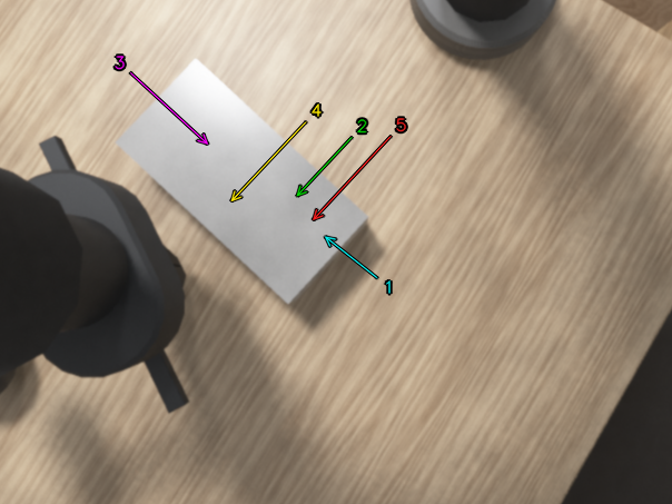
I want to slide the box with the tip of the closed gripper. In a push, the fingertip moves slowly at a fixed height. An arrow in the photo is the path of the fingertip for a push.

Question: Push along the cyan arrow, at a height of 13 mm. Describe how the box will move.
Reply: It slides along with almost no turn.
